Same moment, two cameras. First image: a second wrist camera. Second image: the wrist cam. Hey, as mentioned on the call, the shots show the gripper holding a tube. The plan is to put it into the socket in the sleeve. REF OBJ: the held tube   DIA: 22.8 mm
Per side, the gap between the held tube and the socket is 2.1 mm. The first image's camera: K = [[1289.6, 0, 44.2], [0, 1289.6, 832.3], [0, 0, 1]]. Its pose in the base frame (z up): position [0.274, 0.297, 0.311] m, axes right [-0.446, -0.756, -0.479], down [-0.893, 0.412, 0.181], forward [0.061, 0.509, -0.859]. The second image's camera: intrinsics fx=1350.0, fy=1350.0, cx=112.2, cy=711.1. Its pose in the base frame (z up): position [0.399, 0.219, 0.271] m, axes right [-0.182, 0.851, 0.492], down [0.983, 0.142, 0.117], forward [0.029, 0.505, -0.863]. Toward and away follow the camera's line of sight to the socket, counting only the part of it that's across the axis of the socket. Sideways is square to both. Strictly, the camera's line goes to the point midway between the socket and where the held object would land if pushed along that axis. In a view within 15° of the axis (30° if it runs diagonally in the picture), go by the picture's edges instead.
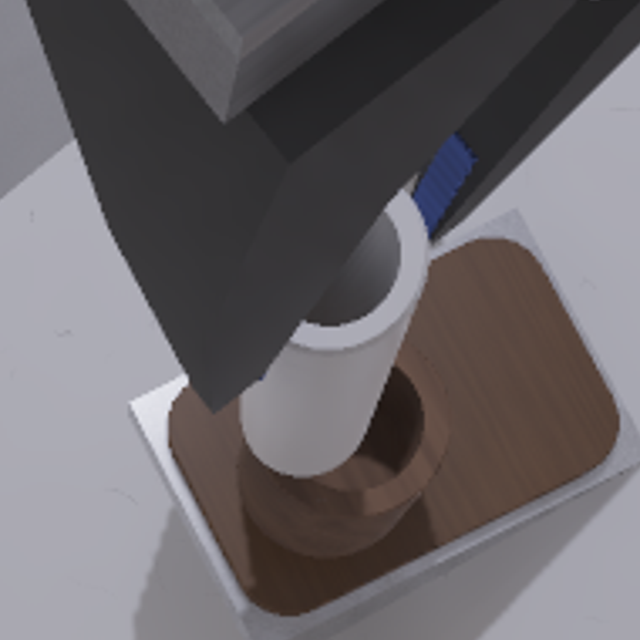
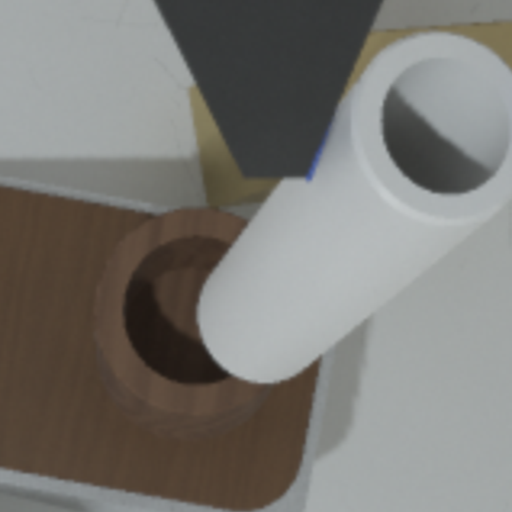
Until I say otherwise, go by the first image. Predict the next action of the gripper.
Swing the tube's tail end 2.9° to the right and 9.7° further from the camera, pivoting on its tip. Shift the tube 9 mm to the right and 8 mm further from the camera. Then guide it straight in.
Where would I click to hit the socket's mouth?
[352, 421]
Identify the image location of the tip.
[305, 412]
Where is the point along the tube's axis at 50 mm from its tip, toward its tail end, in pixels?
[321, 326]
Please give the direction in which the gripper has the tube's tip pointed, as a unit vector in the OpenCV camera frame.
[0.15, -0.08, 0.99]
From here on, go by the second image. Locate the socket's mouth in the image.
[196, 310]
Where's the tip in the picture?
[262, 316]
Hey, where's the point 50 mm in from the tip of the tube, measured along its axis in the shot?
[365, 209]
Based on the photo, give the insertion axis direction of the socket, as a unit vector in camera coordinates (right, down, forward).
[0.00, -0.03, 1.00]
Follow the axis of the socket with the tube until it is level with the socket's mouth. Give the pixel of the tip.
[255, 334]
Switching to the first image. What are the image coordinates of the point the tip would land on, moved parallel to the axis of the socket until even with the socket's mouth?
[294, 436]
